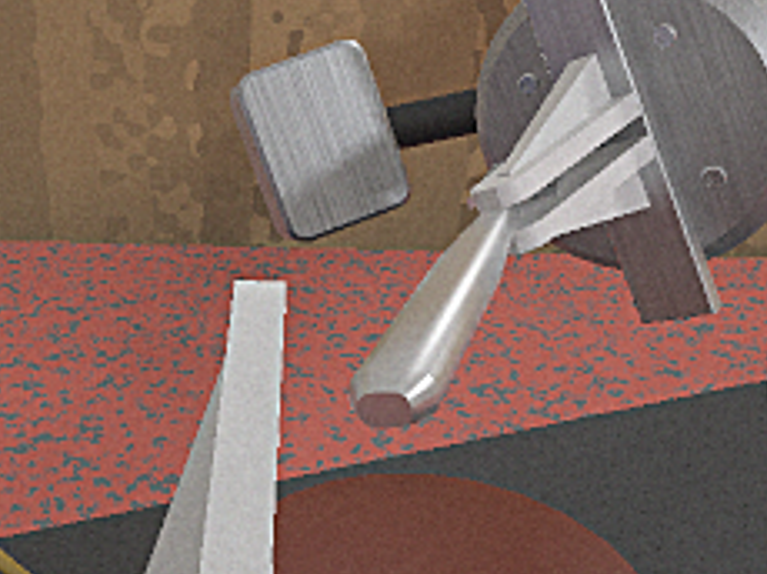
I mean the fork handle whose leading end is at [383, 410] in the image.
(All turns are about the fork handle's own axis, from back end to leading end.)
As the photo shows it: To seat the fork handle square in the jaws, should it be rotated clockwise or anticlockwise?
Anticlockwise
